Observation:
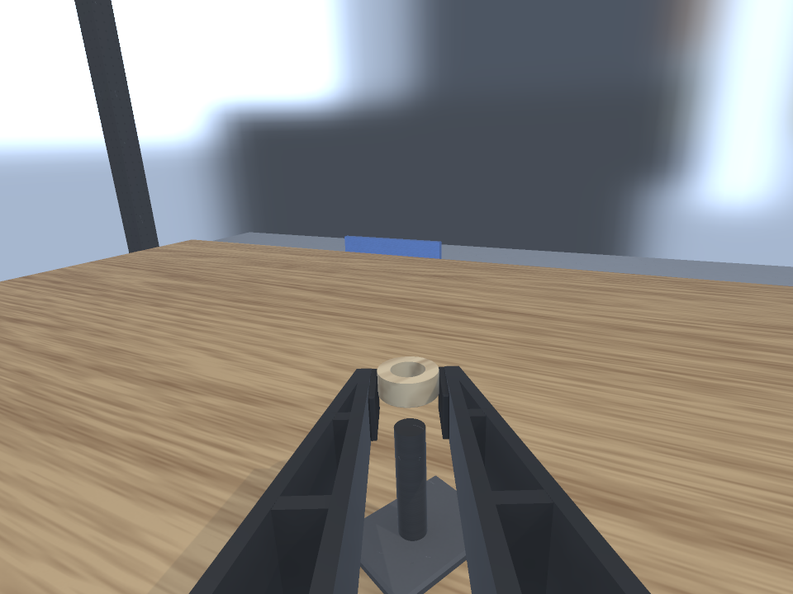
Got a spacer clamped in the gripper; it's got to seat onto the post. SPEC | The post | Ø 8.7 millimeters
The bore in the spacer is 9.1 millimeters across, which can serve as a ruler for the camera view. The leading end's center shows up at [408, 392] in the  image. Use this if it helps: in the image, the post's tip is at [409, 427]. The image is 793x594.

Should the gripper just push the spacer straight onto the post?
Yes. It's lined up and straight, so slide it straight on.

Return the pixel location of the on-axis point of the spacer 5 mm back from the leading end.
[408, 375]

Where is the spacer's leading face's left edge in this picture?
[378, 393]

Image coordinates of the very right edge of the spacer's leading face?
[438, 391]

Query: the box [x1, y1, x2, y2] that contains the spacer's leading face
[378, 378, 438, 408]

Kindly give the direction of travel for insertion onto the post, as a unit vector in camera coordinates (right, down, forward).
[0.03, 0.95, 0.31]

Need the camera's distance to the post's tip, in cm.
13.0 cm

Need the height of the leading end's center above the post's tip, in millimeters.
11 mm

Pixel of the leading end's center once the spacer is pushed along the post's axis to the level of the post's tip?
[409, 427]
